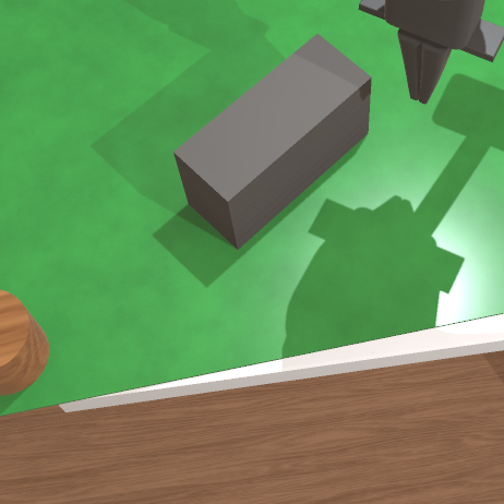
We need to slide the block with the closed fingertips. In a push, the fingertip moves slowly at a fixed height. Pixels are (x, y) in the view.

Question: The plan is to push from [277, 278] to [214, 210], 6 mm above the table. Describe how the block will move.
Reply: It slides, and turns clockwise by about 30° (seen from above).
